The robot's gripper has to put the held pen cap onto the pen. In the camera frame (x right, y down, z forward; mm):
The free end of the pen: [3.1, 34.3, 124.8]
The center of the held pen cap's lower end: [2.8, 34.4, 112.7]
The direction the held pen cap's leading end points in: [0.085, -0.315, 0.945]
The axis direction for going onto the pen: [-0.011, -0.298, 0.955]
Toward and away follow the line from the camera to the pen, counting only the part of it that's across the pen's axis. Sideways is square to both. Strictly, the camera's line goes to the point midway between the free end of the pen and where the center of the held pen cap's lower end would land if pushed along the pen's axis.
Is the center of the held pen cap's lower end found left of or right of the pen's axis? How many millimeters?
0 mm
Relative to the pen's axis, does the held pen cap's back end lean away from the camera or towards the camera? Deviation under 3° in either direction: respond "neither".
neither
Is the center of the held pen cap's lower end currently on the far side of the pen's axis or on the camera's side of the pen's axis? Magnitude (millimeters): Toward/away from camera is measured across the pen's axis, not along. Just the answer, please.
camera's side, 4 mm
